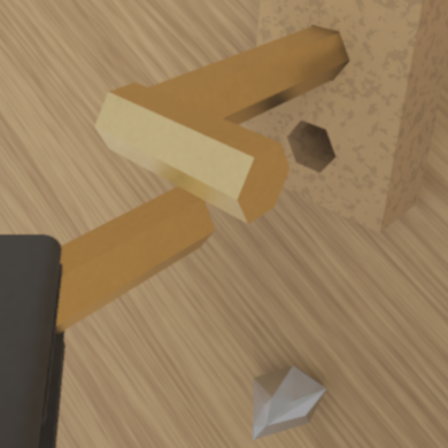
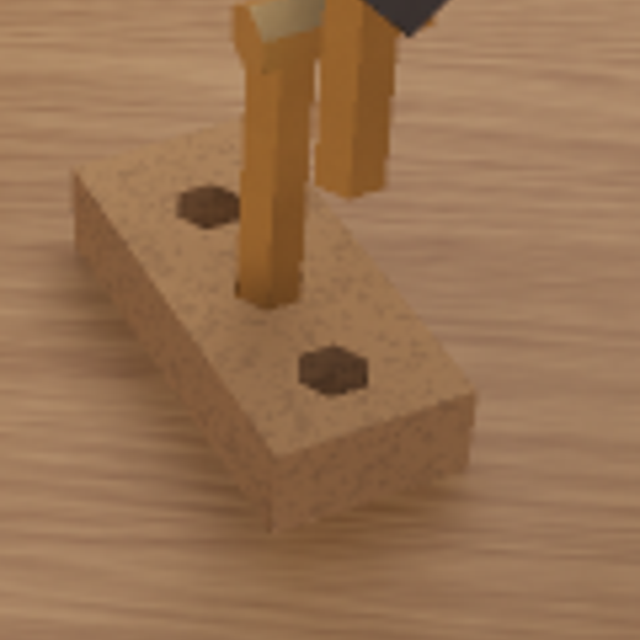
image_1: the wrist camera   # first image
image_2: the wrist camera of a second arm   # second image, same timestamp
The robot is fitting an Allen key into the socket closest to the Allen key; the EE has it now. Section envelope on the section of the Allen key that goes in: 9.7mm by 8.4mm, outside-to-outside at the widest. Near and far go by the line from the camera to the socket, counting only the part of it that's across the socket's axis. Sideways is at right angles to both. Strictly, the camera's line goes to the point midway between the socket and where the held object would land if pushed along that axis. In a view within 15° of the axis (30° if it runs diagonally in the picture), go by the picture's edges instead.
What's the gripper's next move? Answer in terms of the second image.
It's lined up and straight, so guide it straight in.
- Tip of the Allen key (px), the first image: (192, 214)
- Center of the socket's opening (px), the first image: (310, 146)
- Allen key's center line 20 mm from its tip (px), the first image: (89, 272)
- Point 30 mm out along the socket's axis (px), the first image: (199, 210)
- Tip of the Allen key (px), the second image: (349, 177)
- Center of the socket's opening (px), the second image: (332, 371)
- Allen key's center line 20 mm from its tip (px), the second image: (359, 41)
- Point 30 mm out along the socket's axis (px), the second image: (347, 189)
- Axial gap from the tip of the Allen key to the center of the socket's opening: 31.7 mm
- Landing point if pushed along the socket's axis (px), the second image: (333, 370)
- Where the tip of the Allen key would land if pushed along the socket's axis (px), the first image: (311, 146)
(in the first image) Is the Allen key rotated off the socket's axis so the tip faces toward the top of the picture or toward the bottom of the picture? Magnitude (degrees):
0°
